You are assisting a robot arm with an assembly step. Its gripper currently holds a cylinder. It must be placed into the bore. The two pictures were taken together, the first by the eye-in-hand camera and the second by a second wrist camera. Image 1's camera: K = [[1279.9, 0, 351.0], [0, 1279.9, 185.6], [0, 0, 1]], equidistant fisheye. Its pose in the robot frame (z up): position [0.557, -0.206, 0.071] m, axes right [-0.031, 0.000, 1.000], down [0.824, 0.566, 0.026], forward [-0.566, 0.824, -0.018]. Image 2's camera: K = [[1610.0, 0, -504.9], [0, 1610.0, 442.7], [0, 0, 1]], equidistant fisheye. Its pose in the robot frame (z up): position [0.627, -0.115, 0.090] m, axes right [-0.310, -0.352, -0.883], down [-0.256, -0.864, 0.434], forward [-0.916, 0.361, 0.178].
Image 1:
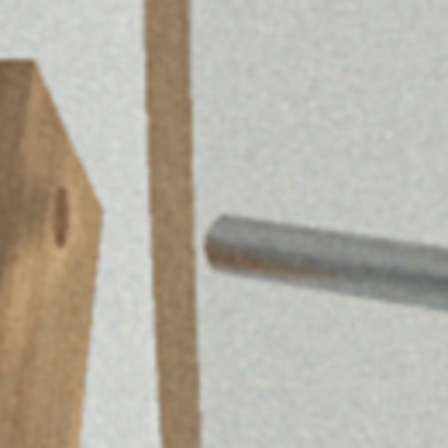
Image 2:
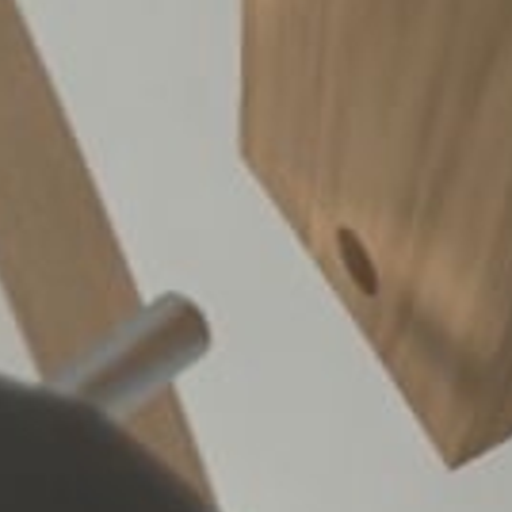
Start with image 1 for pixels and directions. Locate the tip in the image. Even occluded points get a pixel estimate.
(214, 242)

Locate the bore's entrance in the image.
(61, 217)

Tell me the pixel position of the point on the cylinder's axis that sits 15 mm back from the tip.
(329, 261)

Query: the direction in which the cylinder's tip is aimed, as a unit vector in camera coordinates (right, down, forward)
[-0.93, -0.13, 0.35]

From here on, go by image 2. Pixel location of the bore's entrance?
(357, 261)

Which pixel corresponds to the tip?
(190, 319)

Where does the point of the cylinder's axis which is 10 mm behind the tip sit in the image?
(119, 372)

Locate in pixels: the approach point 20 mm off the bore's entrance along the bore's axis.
(189, 348)

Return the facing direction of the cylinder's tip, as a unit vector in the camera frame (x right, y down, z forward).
[0.84, -0.52, 0.16]

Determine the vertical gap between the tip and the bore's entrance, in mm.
18.8

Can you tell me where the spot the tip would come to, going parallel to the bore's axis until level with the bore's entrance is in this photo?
(349, 238)

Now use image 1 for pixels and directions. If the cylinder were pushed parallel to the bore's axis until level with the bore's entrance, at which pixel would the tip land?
(62, 237)

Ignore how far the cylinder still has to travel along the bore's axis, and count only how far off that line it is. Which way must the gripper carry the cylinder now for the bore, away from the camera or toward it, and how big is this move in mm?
Toward the camera, 1.0 mm.

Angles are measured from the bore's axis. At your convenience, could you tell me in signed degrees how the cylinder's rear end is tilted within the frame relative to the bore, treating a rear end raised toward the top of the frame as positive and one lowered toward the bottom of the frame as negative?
-7°

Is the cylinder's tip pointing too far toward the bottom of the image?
No

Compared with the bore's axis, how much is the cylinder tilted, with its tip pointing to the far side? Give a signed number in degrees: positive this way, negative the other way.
19

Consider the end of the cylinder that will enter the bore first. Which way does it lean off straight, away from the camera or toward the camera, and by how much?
Away from the camera, 19°
